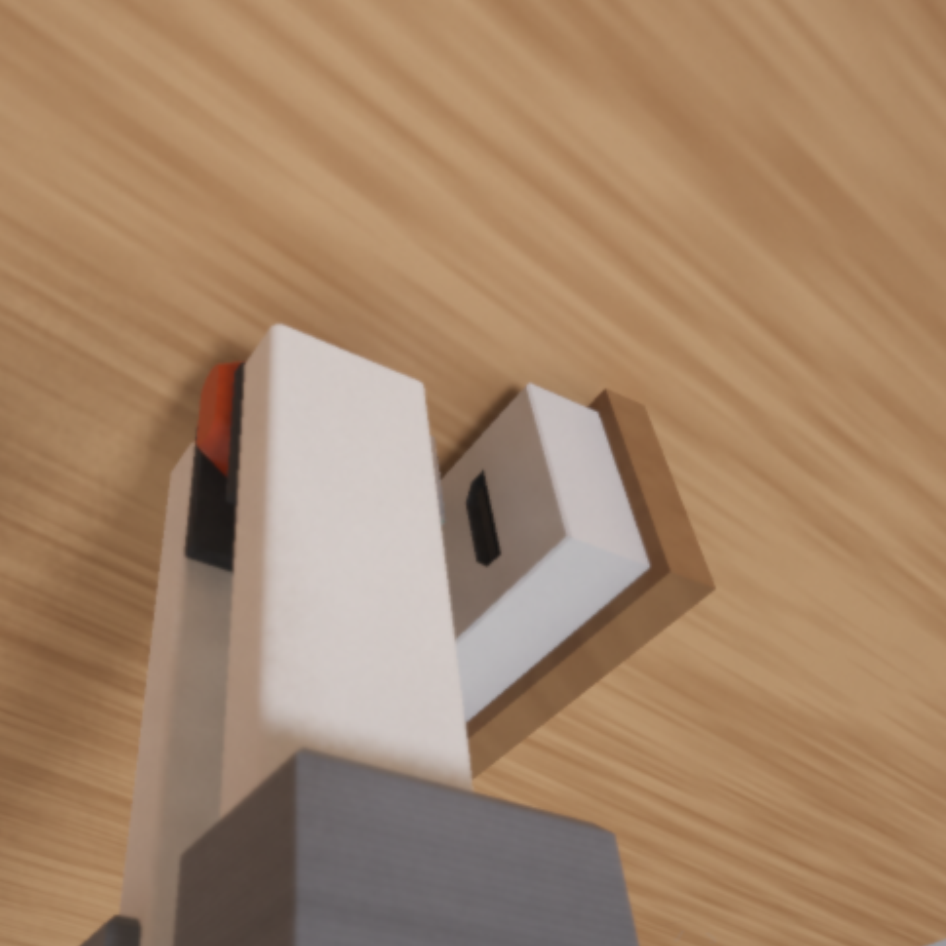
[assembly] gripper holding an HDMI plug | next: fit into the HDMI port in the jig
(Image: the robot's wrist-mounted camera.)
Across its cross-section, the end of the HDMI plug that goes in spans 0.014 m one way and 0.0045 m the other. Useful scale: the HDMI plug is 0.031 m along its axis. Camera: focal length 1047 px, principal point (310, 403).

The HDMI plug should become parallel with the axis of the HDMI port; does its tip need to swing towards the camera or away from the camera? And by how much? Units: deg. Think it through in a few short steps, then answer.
If it were straight, the HDMI plug would be seen about 62° from end-on
It's seen about 62° from end-on
Its rear end leans 62 - 62 = 0°
Answer: 0°
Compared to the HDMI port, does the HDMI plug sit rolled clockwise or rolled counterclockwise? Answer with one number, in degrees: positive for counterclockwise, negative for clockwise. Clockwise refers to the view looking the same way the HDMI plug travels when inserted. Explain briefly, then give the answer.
Across its tip, its midline runs from (421, 498) to (441, 477)
Matched to the HDMI port, that would run from (421, 499) to (441, 477)
So it's rolled about 2° clockwise
Answer: -2
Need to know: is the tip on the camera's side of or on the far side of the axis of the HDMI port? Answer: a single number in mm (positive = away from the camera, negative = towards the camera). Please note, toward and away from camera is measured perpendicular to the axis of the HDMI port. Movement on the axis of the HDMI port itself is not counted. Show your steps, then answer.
Tip at (431, 488), HDMI port at (481, 520)
Gap along the axis ≈ 6.7 mm
Pushed straight in, it lands at (475, 504)
Its miss has a component of 11.5 px away from the camera
Scale that way ≈ 4.05 px/mm
Offset = 11.5 / 4.05 = 2.8 mm
Answer: 2.8
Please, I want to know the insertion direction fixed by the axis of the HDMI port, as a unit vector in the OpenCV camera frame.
[0.88, 0.34, 0.34]
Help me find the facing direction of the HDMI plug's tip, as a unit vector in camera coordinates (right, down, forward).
[0.88, 0.34, 0.34]
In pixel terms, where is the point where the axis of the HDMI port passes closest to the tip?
(436, 504)
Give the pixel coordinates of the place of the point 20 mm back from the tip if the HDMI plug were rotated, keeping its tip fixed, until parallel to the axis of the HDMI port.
(292, 436)
